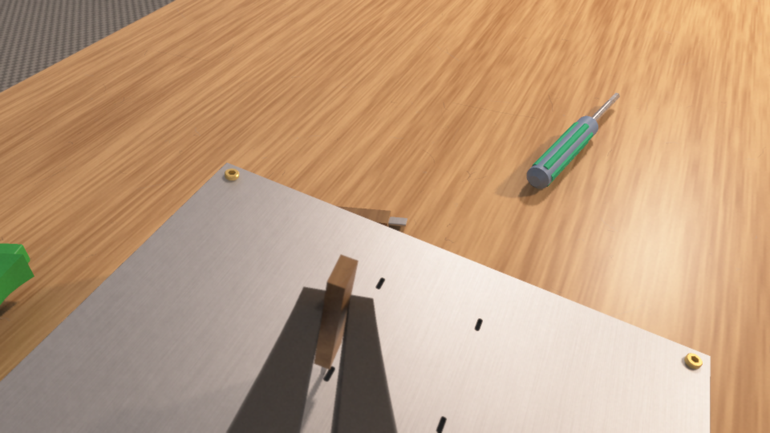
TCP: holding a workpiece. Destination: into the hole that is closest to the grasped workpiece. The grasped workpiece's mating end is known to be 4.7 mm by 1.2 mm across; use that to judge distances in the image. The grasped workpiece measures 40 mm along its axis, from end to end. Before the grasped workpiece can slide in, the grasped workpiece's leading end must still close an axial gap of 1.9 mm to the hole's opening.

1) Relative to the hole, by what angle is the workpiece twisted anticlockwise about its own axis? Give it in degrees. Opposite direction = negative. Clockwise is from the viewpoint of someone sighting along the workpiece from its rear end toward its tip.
4.6
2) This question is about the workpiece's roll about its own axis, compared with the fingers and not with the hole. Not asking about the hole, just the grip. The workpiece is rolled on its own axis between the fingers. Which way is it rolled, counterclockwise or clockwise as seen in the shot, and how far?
Clockwise, 13.1°
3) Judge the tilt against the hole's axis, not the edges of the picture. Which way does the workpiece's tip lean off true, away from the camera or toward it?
Away
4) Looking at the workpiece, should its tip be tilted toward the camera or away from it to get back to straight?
toward
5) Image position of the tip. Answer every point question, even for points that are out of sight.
(325, 367)
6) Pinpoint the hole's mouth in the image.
(329, 373)
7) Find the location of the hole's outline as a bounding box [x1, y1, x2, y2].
[323, 366, 335, 381]
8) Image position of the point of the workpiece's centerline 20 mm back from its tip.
(333, 324)
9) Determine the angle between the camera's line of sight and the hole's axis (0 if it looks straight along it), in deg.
33.0°
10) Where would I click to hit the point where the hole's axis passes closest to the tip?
(330, 369)
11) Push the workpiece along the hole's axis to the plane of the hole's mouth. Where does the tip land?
(324, 371)
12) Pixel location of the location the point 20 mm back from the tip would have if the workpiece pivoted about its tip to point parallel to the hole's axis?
(333, 320)
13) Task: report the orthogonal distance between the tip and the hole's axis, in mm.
1.4 mm
